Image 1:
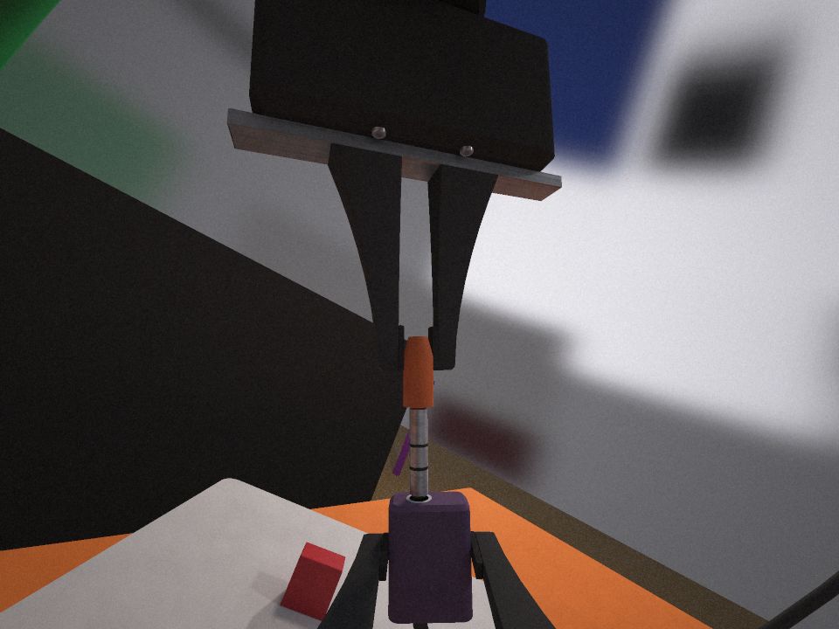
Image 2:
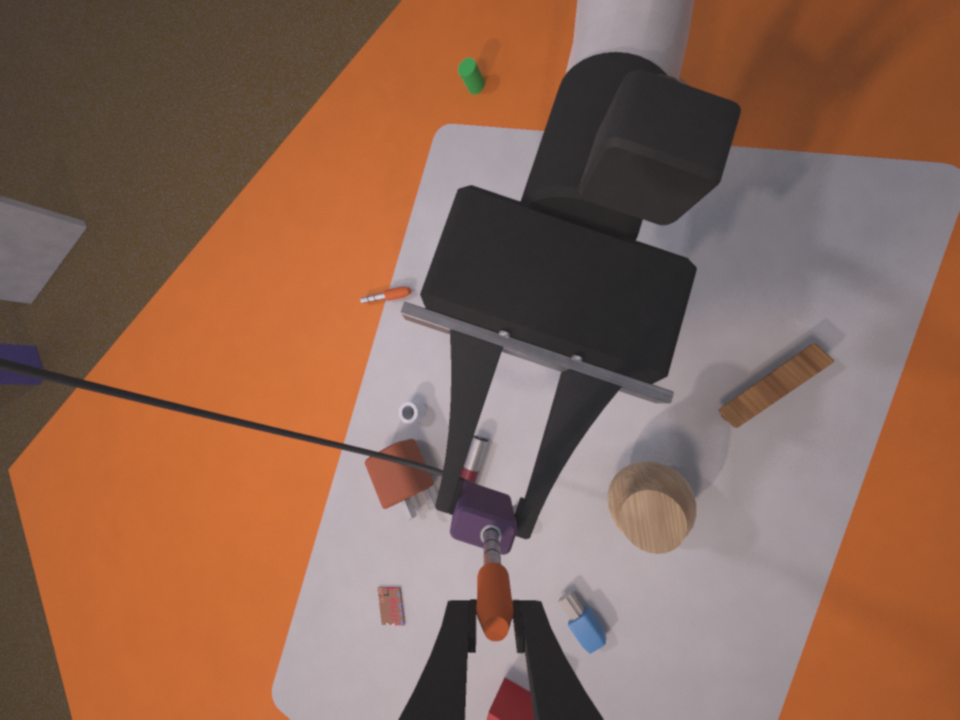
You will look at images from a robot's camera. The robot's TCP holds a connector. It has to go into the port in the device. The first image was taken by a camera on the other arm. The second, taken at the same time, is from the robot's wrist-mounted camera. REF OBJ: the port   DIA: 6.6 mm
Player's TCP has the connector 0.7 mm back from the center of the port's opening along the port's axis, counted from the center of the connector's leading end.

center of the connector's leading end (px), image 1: (419, 495)
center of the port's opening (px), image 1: (419, 497)
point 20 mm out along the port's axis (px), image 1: (418, 437)
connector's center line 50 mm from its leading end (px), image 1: (418, 349)
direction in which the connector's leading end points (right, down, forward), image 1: [0.01, 0.99, -0.13]
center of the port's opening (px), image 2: (490, 535)
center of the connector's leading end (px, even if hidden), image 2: (490, 536)
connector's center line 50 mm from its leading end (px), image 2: (495, 618)
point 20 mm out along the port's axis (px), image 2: (492, 561)
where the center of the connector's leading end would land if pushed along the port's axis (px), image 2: (490, 535)
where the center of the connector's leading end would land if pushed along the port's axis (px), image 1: (419, 497)
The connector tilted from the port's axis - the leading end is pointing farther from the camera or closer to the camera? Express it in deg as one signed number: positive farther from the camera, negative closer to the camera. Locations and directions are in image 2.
0
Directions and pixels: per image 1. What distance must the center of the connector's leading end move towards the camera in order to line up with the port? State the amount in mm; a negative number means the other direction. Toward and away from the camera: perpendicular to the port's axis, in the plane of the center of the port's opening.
0.0
